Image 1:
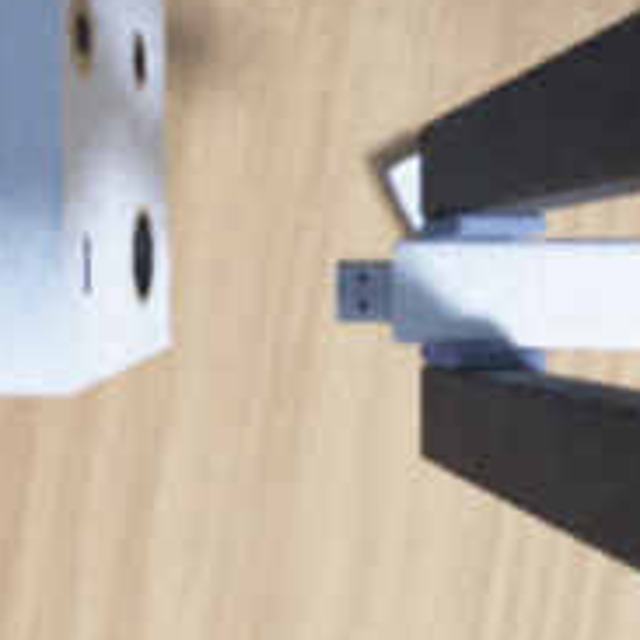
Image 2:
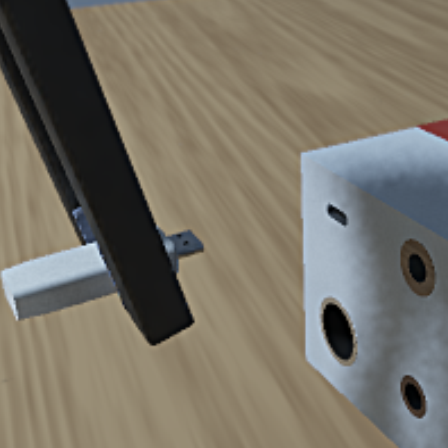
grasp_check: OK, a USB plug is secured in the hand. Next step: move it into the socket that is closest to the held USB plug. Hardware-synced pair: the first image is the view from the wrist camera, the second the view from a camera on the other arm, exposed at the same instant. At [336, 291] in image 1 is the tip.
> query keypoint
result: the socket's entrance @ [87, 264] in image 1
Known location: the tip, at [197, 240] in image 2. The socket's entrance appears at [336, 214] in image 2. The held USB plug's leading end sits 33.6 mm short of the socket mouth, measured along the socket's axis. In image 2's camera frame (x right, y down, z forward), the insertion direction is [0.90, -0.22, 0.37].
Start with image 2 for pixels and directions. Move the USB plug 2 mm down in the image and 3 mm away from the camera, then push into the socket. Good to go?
No. That move goes the wrong way. Tilt the USB plug's tail end 2° up in the image, pivoting on its tip. Twist it 4° counterclockwise, as seen from its tail end. Shift the USB plug 2 mm down in the image and 3 mm toward the camera. Then slide it straight in.

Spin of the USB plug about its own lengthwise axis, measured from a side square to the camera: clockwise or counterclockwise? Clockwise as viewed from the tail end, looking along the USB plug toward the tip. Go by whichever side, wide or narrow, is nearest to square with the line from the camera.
clockwise
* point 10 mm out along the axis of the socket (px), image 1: [158, 263]
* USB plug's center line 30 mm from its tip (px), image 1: [585, 292]
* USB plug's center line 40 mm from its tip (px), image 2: [19, 292]
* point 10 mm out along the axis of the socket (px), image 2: [299, 224]
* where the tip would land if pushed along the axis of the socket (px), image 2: [328, 207]
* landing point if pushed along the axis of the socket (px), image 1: [86, 291]

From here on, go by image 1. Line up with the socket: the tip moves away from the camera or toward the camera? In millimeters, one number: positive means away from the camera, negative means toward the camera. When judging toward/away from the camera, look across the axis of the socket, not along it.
0

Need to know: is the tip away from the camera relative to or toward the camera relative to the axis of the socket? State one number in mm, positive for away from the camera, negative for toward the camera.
0

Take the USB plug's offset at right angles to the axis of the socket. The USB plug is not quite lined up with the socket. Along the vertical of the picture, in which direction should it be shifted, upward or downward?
Upward
